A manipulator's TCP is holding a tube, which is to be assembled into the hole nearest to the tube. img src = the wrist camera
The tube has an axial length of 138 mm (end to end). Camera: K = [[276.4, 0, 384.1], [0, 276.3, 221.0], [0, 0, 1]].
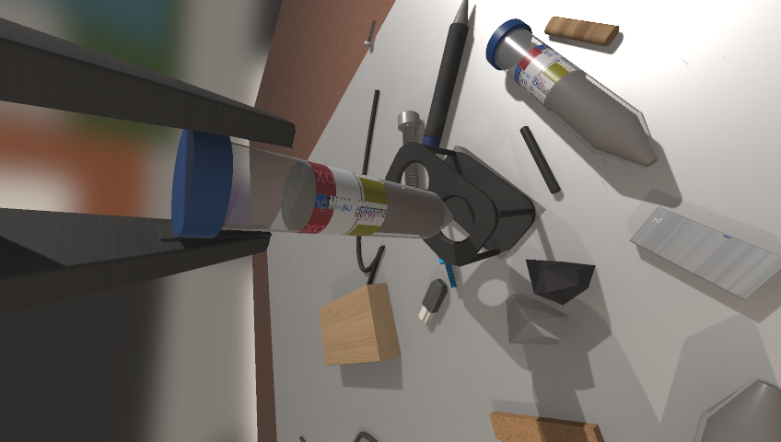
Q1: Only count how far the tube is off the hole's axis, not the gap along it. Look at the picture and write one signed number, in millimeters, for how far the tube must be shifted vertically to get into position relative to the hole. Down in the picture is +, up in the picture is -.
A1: +1.1 mm
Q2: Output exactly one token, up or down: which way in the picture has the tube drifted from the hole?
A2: up
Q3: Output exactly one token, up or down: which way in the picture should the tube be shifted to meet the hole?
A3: down
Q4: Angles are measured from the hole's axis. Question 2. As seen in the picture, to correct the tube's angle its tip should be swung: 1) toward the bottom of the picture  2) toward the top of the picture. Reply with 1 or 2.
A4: 2
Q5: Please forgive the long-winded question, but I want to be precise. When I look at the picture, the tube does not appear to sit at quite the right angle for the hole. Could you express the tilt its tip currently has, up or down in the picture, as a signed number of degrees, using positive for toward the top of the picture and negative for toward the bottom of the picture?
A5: -7°
